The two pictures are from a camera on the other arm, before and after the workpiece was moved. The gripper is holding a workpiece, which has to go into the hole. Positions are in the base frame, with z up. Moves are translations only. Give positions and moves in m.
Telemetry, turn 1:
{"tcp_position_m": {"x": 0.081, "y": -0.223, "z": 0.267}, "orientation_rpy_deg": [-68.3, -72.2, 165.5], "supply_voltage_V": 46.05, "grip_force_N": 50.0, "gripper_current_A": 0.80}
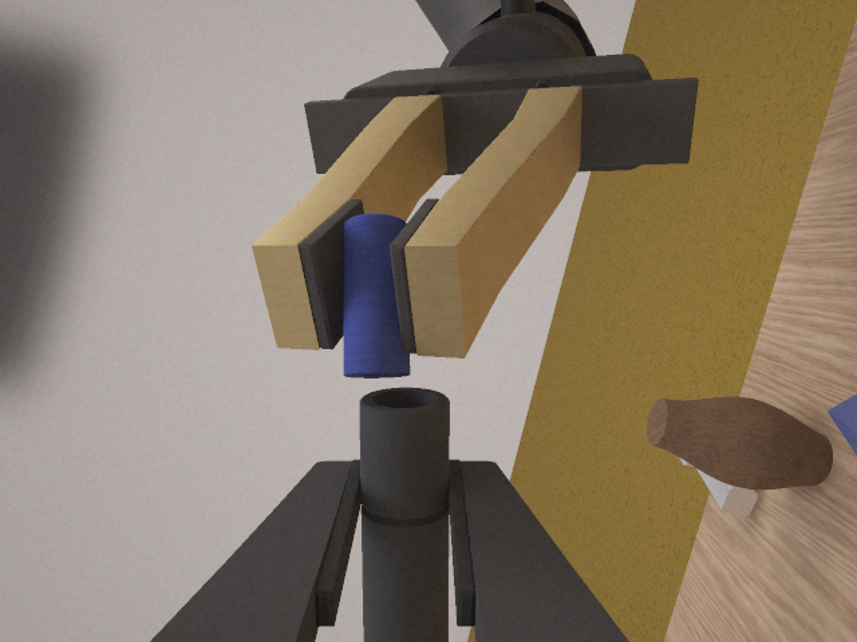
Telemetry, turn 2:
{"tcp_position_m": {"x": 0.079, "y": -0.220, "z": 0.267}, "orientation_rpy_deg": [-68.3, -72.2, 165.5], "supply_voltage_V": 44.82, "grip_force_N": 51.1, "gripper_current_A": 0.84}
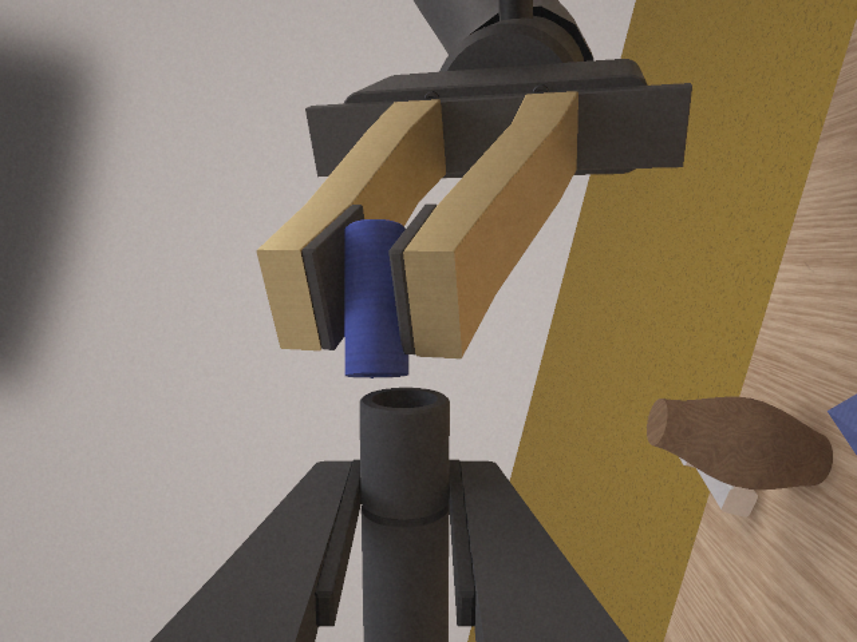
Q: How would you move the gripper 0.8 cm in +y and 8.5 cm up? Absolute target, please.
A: {"x": 0.079, "y": -0.212, "z": 0.352}
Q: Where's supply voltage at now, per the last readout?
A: 44.82 V
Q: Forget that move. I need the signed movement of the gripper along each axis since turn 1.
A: {"x": -0.002, "y": 0.003, "z": 0.000}
